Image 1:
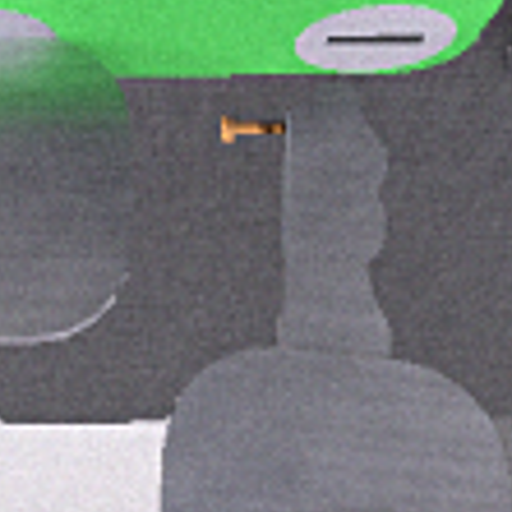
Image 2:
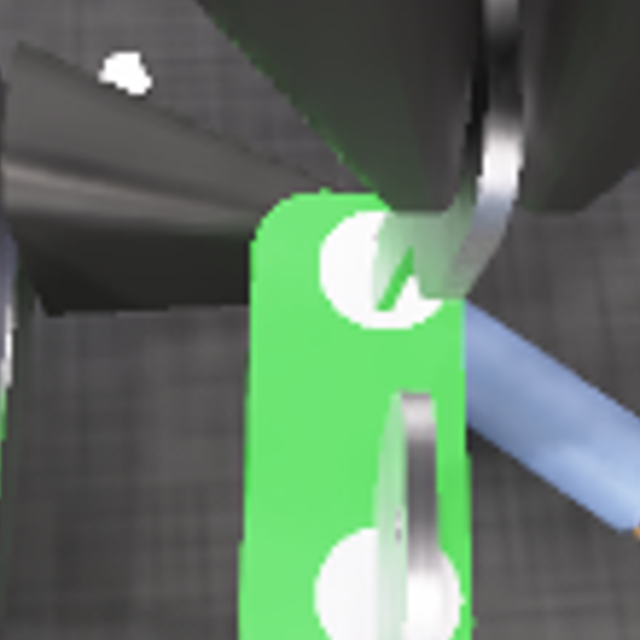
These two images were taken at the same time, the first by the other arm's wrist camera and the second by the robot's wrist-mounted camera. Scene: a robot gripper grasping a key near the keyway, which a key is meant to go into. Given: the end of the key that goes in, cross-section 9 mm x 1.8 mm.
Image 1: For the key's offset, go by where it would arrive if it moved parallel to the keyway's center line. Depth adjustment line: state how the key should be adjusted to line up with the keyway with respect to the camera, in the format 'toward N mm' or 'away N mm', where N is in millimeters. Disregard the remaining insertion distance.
away 2.5 mm
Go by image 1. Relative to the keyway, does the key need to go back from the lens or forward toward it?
Back from the lens, 2.5 mm.
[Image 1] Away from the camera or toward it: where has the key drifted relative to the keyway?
Toward it
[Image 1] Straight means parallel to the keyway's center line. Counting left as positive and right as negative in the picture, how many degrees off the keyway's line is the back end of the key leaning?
7°
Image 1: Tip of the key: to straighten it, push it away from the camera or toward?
Away
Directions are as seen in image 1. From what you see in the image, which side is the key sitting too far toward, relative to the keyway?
The left
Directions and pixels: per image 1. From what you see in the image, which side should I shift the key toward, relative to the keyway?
The right
